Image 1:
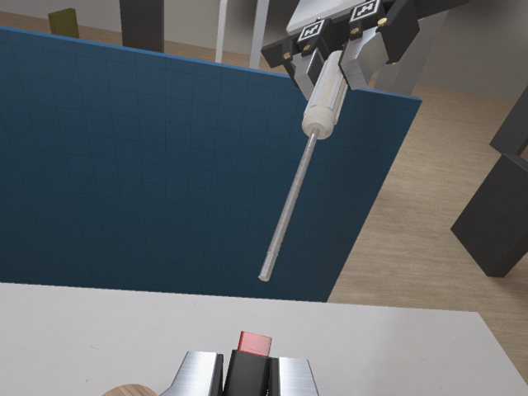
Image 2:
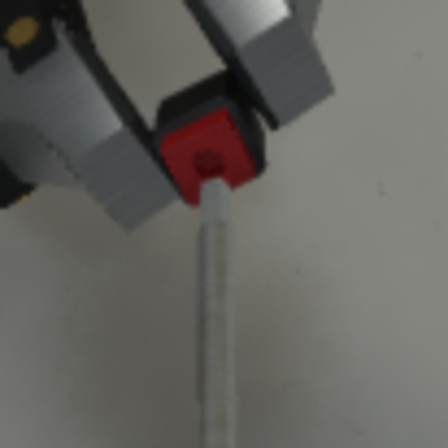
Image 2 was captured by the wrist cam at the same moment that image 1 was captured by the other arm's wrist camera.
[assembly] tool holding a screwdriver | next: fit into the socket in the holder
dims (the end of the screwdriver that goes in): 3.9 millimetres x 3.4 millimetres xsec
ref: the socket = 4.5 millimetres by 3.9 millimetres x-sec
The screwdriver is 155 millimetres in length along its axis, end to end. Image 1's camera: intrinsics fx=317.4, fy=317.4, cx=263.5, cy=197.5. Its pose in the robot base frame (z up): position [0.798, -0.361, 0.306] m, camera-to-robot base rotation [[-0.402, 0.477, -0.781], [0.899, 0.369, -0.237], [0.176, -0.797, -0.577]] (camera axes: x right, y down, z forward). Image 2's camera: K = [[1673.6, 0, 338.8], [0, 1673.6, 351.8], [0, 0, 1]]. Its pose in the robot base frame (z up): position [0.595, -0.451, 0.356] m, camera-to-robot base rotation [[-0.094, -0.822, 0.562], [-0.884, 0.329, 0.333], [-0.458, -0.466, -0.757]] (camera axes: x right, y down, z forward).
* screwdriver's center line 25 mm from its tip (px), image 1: x=283, y=222
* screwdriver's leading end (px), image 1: x=263, y=279
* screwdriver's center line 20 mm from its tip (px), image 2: x=215, y=282

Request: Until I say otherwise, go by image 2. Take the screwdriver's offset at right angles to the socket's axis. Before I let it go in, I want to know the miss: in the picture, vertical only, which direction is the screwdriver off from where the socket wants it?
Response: Up
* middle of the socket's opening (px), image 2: x=208, y=163
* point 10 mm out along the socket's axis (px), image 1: x=263, y=303
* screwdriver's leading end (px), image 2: x=215, y=190
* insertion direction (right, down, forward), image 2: [-0.06, -0.36, 0.93]
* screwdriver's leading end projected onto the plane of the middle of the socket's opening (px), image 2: x=217, y=154
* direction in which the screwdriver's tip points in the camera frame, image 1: [-0.32, 0.74, -0.59]
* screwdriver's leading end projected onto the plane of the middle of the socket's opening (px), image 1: x=252, y=333

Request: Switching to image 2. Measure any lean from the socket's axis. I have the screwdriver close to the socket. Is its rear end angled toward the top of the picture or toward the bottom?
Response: Bottom

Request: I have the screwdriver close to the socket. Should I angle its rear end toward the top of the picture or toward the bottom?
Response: Top
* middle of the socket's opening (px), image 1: x=257, y=334
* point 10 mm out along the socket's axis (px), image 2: x=207, y=183

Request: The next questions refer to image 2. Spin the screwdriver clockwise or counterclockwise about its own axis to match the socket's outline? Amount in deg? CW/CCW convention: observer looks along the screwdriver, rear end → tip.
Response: Can't tell exactly from this view: probably between 20.0° clockwise and 15.0° counterclockwise. A closer look or another angle would help.
